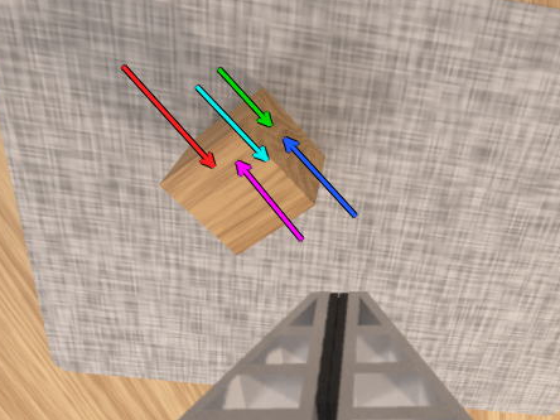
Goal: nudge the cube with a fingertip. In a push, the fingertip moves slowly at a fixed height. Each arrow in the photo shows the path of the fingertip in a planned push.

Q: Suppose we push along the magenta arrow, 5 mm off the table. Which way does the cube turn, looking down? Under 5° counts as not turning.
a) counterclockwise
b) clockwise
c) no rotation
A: b
